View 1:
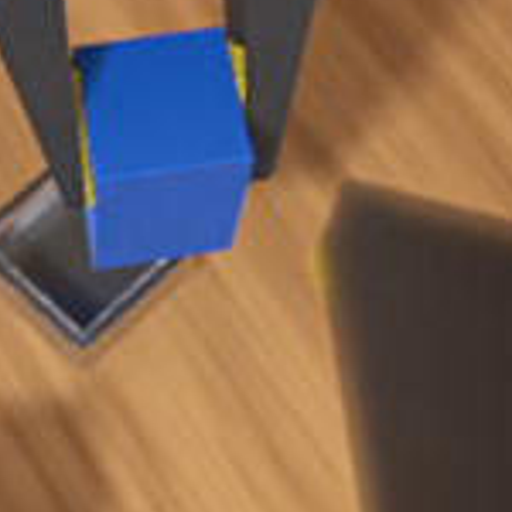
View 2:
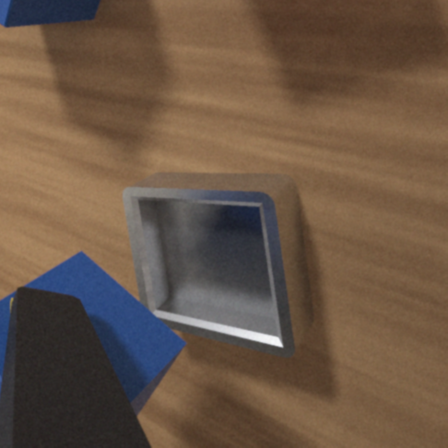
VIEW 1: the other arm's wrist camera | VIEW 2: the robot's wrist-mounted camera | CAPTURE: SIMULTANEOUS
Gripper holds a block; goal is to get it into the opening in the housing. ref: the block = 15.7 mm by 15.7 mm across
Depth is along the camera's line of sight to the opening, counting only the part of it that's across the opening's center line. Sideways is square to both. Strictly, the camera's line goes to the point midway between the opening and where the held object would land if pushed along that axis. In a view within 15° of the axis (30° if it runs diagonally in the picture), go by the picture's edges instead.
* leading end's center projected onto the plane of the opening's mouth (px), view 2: (161, 289)
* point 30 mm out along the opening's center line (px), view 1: (82, 113)
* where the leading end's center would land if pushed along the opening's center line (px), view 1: (145, 251)
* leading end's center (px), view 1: (150, 199)
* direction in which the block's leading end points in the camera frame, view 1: [0.00, 0.33, 0.95]
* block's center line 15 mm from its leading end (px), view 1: (158, 131)
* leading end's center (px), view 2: (108, 334)
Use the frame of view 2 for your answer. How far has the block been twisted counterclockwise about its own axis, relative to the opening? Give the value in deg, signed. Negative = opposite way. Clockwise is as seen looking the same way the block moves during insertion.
-35
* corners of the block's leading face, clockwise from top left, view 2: (82, 249), (187, 342), (135, 419), (47, 328)
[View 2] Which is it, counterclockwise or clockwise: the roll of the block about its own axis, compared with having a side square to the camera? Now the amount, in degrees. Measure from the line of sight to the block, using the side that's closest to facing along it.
14° counterclockwise
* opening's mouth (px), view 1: (82, 241)
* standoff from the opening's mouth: 13.7 mm
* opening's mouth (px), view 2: (200, 265)
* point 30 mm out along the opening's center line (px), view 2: (61, 386)
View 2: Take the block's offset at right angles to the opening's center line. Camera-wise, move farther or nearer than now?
Nearer
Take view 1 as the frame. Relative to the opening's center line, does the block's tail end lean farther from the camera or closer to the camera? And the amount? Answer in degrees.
0°
